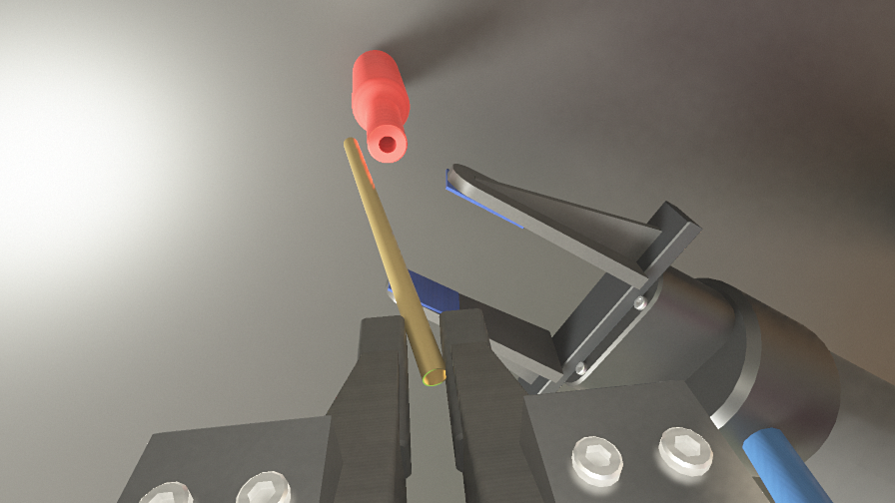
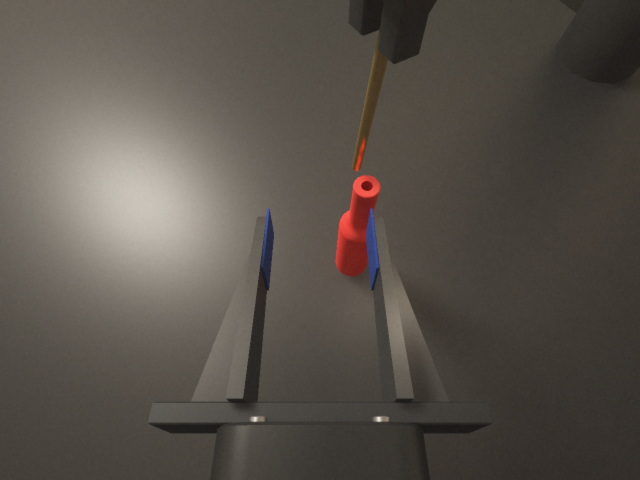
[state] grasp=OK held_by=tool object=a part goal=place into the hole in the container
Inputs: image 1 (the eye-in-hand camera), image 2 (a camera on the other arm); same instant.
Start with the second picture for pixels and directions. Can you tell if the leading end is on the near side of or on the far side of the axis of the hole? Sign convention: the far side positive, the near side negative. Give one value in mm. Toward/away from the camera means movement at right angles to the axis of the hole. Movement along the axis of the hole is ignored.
9
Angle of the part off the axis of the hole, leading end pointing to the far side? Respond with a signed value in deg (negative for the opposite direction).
9
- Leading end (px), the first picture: (350, 143)
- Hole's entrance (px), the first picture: (387, 144)
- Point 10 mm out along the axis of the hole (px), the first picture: (389, 156)
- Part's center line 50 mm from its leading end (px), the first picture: (383, 234)
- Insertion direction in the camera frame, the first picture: [-0.17, -0.55, 0.82]
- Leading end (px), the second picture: (356, 166)
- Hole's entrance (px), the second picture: (367, 185)
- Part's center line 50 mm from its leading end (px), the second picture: (371, 99)
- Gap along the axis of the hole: 0 mm
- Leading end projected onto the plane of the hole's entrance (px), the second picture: (356, 167)
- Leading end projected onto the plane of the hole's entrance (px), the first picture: (350, 143)
